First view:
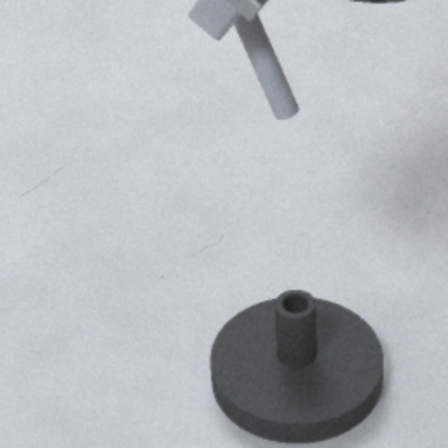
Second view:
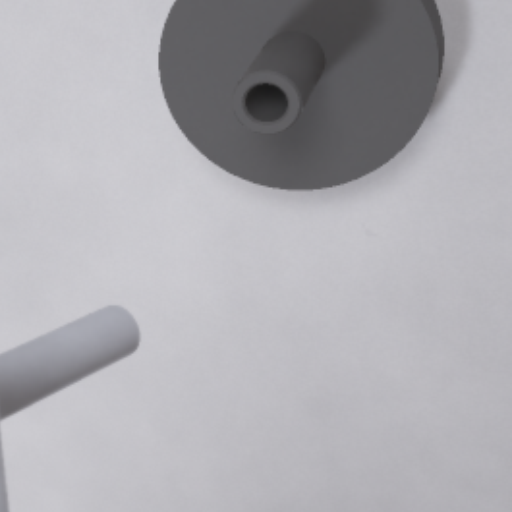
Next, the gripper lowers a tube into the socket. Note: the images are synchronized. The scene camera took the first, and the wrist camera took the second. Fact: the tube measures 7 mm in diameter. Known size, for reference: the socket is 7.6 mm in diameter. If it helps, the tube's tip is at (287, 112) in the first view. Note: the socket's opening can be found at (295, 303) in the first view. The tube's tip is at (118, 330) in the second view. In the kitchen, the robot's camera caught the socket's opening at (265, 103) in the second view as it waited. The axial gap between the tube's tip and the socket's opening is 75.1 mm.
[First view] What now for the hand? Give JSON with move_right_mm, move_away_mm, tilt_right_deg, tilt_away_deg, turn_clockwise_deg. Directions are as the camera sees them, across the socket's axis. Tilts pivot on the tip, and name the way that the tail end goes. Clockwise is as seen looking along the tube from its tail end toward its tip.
{"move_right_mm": 1.2, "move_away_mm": 1.3, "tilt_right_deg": 20, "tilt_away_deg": -8, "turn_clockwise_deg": 0}
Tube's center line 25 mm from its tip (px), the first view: (253, 37)
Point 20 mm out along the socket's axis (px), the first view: (294, 255)
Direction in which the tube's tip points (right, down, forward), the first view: [0.39, 0.79, 0.47]
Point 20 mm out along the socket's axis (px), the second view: (237, 149)
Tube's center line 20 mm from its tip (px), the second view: (12, 381)
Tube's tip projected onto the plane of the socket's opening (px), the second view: (257, 108)
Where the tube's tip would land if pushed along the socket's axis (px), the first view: (291, 306)
